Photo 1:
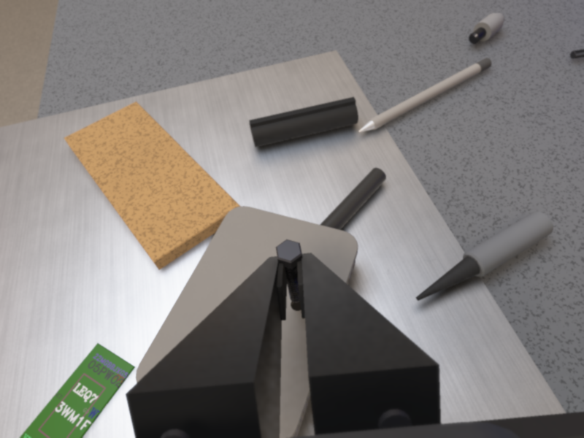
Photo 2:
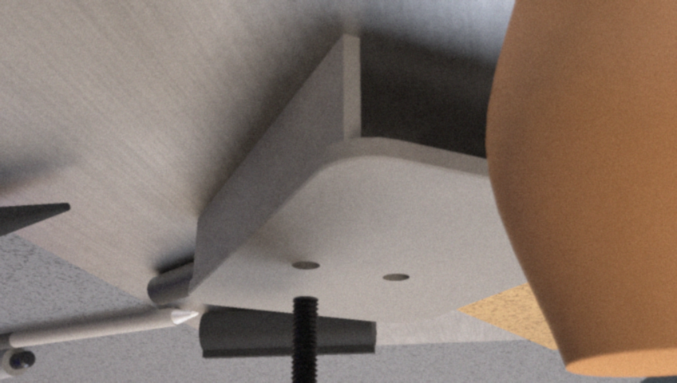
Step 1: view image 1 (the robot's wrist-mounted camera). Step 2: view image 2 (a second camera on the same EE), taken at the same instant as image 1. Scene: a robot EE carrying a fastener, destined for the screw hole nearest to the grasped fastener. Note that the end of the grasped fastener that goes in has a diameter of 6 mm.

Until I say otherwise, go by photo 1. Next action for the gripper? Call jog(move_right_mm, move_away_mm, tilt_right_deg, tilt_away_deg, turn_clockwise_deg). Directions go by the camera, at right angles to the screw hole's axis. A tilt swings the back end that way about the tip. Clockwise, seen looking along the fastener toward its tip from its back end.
jog(0.1, 0.2, 0, 0, 0)
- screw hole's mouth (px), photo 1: [297, 304]
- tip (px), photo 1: [296, 297]
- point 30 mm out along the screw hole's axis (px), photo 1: [292, 271]
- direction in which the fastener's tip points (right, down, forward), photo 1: [0.08, 0.60, 0.79]
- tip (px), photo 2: [305, 298]
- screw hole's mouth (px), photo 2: [305, 265]
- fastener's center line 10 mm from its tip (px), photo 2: [304, 343]
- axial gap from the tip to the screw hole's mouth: 7.9 mm
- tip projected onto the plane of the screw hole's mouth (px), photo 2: [306, 265]
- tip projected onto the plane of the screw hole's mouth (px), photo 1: [297, 304]
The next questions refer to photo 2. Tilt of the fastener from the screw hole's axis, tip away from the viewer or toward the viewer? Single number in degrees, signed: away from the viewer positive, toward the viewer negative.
0
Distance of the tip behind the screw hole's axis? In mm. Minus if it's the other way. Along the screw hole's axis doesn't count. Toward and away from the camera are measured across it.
-0.2
